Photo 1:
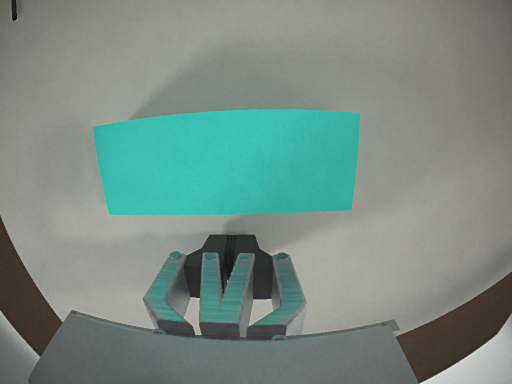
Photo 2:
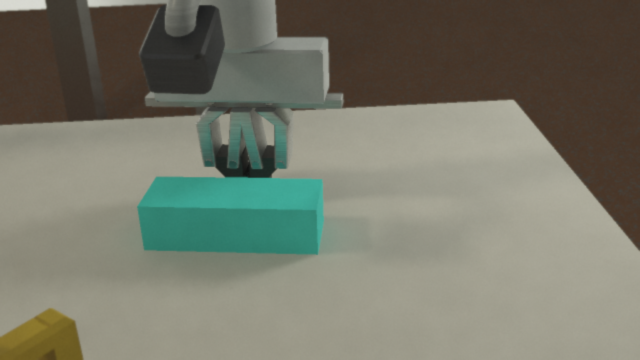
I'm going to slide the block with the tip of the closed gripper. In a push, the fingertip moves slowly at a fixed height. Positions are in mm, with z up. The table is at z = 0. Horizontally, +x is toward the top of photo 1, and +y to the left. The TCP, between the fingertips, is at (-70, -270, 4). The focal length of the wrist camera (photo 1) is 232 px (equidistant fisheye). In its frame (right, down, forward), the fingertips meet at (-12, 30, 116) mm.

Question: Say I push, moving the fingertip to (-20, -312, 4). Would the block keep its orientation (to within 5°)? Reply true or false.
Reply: false
